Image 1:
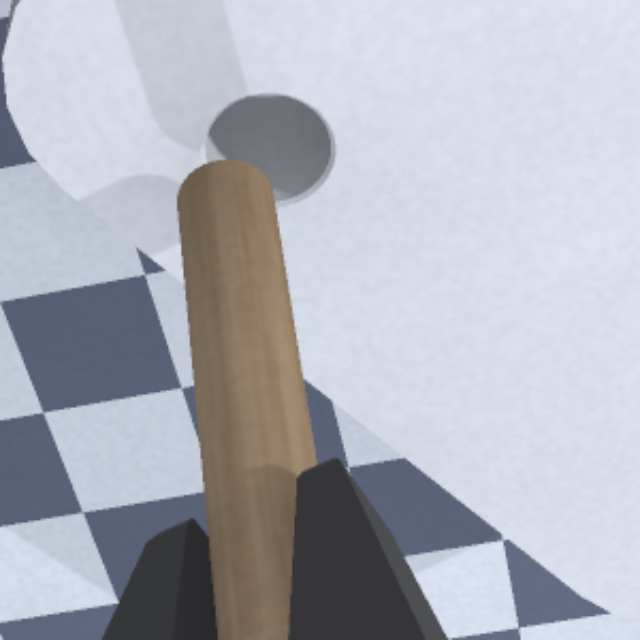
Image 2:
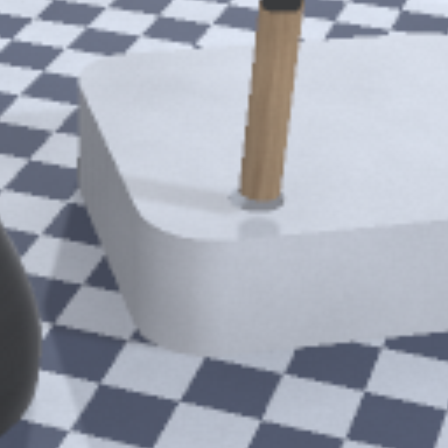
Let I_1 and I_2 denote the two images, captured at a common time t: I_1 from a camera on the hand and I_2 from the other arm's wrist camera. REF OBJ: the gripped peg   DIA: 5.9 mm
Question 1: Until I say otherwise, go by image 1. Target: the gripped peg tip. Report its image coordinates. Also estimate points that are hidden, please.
[225, 200]
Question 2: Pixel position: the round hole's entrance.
[268, 152]
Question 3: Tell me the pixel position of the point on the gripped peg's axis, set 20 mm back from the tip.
[253, 416]
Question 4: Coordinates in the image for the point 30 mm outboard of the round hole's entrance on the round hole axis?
[279, 484]
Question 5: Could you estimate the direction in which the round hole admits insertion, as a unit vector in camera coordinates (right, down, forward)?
[-0.02, -0.68, 0.73]
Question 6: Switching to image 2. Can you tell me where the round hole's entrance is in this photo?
[256, 198]
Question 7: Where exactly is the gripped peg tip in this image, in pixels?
[259, 192]
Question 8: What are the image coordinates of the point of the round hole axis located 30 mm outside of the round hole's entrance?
[271, 1]
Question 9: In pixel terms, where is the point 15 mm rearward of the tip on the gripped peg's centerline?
[271, 93]
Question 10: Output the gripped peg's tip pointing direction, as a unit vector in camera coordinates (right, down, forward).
[-0.07, 0.86, 0.51]
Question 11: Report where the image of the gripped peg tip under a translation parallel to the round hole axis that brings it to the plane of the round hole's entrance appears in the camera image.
[258, 208]
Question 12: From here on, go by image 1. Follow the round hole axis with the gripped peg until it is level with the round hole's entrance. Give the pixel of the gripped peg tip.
[225, 175]
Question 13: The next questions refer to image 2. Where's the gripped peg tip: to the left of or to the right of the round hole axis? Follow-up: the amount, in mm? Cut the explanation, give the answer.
0.3 mm right
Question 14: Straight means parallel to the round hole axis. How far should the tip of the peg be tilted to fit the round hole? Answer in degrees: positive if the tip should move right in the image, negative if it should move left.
+2°
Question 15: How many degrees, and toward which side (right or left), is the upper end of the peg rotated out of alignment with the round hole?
2° to the right
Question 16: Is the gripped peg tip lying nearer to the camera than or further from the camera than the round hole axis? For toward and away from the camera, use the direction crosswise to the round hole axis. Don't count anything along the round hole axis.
Nearer
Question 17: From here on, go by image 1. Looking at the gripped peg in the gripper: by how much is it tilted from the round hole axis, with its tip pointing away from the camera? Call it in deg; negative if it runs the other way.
0
